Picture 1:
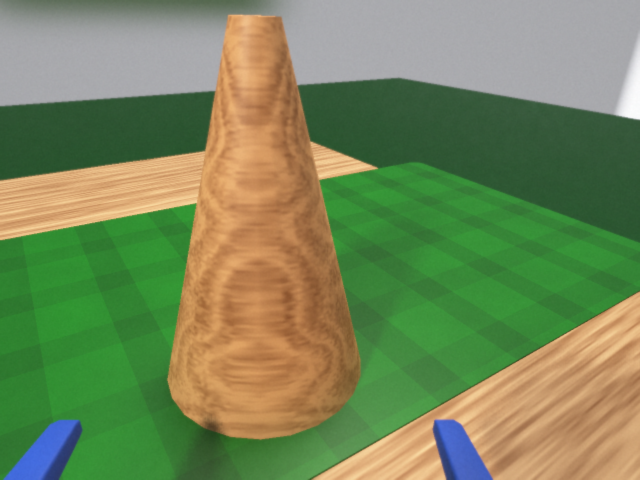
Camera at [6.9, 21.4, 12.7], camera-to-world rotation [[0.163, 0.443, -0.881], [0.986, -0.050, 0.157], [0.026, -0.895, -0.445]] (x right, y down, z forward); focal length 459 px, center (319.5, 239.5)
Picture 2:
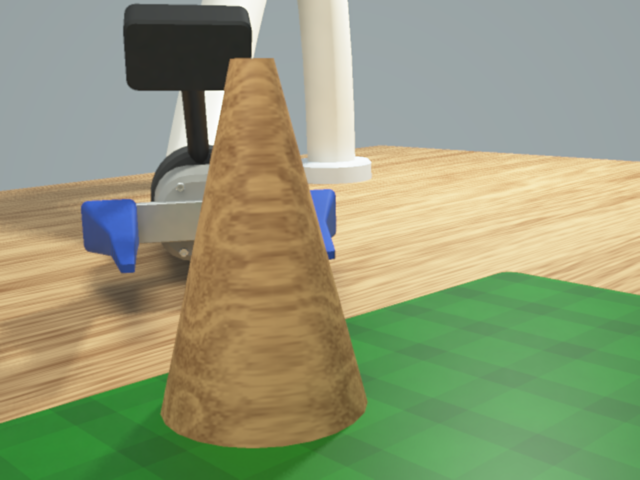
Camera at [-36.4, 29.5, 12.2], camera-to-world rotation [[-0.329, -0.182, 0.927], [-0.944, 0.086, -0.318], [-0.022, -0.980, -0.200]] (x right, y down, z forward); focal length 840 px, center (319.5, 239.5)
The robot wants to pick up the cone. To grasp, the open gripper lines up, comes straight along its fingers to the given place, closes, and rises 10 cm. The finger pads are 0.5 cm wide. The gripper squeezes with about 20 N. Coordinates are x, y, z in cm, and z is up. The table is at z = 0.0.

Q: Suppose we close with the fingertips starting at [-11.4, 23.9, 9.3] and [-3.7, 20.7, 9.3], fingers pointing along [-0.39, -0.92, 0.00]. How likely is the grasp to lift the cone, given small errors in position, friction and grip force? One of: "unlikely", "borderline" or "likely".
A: borderline
